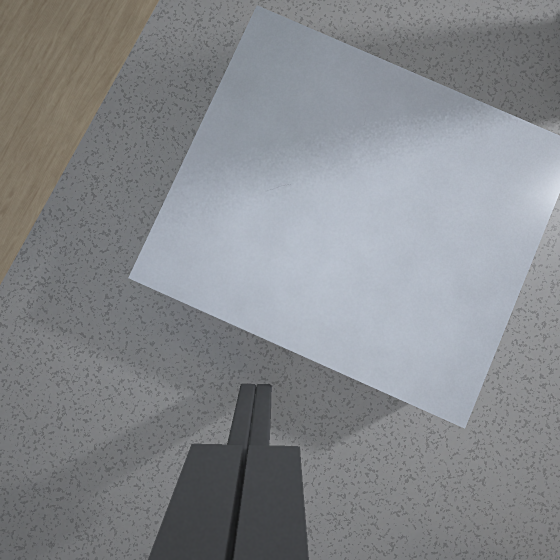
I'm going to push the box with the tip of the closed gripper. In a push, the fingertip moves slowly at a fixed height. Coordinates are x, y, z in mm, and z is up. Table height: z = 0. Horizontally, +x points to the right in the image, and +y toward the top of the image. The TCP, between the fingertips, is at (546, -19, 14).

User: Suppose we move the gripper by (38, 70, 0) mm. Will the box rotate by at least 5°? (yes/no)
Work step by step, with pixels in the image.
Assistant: The push goes from (256, 393) to (328, 257).
In the image, it goes mostly up.
The center of mass is at (347, 220).
The push's line passes through the center of mass.
Pushing up, through the center of mass, slides it with almost no turn.
Answer: no
